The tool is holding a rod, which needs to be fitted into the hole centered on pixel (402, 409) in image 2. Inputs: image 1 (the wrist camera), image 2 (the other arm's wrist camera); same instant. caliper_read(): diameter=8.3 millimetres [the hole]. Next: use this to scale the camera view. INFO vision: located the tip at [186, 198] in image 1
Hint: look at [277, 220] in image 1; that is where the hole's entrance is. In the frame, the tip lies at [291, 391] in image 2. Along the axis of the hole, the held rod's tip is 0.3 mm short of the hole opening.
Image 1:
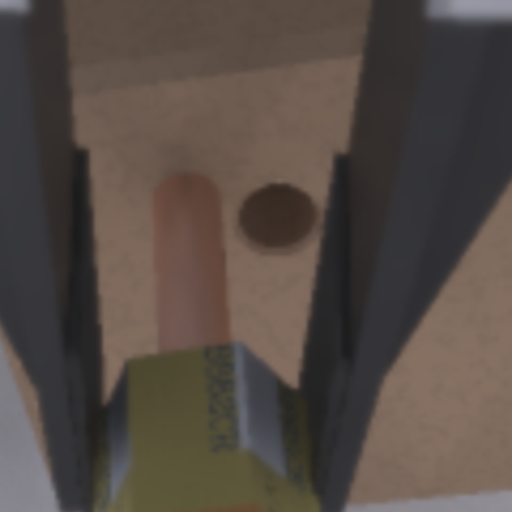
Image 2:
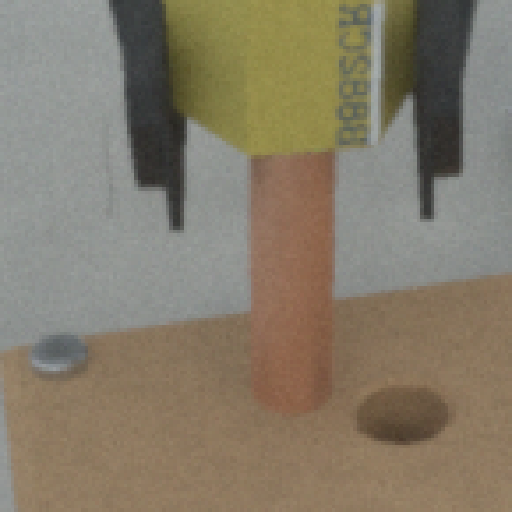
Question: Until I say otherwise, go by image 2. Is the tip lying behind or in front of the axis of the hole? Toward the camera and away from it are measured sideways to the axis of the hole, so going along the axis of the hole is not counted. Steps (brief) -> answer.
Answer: Image 2: tip at [291, 391], hole at [402, 409]
Image 1: tip at [186, 198], hole at [277, 220]
Let g be the gap along the axis, d the offset away from image 2's camera, and s the offset to the right in image 2
s ≈ -9.7 mm
In image 2 it looks 1.8 mm out along the axis: 0.78 g + 0.63 d + 0.02 s = 1.8
In image 1 it looks -2.6 mm out along the axis: 0.64 g - 0.77 d + 0.06 s = -2.6
Solving: g = 0.3 mm, d = 2.8 mm
Answer: behind
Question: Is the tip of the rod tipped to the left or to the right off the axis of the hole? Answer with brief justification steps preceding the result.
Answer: Tip at [291, 391]
30 mm back along its center line: [292, 99]
If it were straight, that would be at [273, 99]
The difference has a component of 19.9 px to the right
At about 12.38 px/mm, that's 19.9 / 12.38 = 1.6 mm
Its rear end leans asin(1.6 / 30) = 3° that way, so its tip points to the left
Answer: left
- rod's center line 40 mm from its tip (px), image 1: [203, 495]
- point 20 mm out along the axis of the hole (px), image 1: [280, 357]
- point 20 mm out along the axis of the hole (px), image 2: [397, 219]
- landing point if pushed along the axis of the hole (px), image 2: [292, 394]
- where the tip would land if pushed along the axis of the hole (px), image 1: [186, 196]
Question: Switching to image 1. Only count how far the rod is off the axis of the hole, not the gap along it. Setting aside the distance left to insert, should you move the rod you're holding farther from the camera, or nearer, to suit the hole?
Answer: Farther
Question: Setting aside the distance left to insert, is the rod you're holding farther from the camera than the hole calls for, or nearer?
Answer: Nearer
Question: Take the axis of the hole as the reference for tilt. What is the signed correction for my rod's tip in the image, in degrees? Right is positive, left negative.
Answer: 3°
